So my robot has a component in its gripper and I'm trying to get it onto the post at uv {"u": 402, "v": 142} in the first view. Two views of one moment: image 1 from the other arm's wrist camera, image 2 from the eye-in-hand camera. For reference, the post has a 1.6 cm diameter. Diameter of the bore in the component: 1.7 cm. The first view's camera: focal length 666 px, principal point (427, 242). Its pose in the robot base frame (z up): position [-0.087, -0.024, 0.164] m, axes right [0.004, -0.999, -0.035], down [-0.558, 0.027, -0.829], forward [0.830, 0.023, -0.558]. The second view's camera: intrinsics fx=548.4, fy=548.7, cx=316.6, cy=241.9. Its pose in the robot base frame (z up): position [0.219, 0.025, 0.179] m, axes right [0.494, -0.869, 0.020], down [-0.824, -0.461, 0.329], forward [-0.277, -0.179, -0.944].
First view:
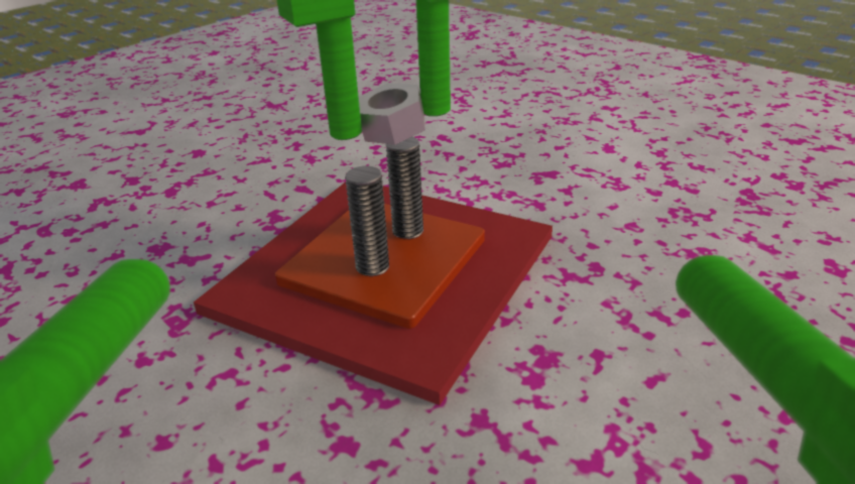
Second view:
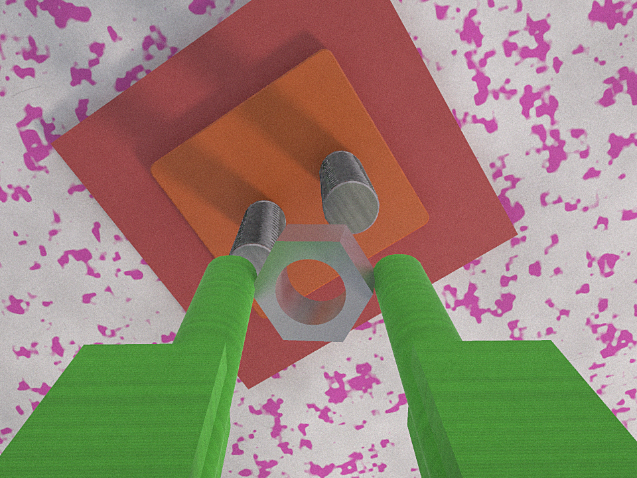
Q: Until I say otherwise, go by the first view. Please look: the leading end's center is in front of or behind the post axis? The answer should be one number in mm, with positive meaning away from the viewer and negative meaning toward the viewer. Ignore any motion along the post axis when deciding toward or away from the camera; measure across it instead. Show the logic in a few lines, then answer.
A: The first view: leading end at (395, 127), post at (402, 142)
The second view: leading end at (319, 271), post at (351, 208)
Let g be the gap along the axis, d the offset away from the first view's camera, and s the offset to the right in the first view
s ≈ -2.9 mm
In the first view it looks 6.3 mm out along the axis: 0.9 g + 0.43 d = 6.3
In the second view it looks 13.2 mm out along the axis: 0.28 g - 0.71 d + 0.65 s = 13.2
Solving: g = 14.4 mm, d = -15.6 mm
So: -15.6
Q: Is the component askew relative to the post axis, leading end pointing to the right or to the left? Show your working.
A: Leading end at (395, 127)
10 mm back along its center line: (389, 106)
If it were straight, that would be at (393, 105)
The difference has a component of 3.8 px to the left
At about 2.42 px/mm, that's 3.8 / 2.42 = 1.6 mm
Its rear end leans asin(1.6 / 10) = 9° that way, so its leading end points to the right
So: Right
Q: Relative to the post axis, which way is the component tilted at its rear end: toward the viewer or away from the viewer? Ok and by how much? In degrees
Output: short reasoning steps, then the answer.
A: Leading end at (395, 127)
10 mm back along its center line: (389, 106)
If it were straight, that would be at (393, 105)
The difference has a component of 0.7 px toward the viewer
At about 0.93 px/mm, that's 0.7 / 0.93 = 0.8 mm
Its rear end leans asin(0.8 / 10) = 5° that way, so its leading end points away from the viewer
So: Toward, 5°
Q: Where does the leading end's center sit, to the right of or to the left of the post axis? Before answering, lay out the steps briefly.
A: Leading end at (395, 127), post at (402, 142)
Gap along the axis ≈ 14.4 mm
Pushed straight on, it lands at (397, 158)
Its miss has a component of 6.5 px to the left
Scale that way ≈ 2.25 px/mm
Offset = 6.5 / 2.25 = 2.9 mm
So: Left
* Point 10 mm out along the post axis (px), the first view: (401, 121)
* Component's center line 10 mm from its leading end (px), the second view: (312, 286)
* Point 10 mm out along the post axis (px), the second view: (354, 218)
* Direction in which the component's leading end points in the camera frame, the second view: [0.16, -0.32, 0.93]
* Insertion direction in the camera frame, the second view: [-0.02, -0.33, 0.94]
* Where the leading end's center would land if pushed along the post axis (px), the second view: (317, 252)
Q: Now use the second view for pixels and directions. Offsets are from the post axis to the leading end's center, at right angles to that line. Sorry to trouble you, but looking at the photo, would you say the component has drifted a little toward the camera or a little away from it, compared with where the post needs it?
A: away
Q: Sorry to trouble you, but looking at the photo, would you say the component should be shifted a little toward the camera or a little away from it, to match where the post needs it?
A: toward
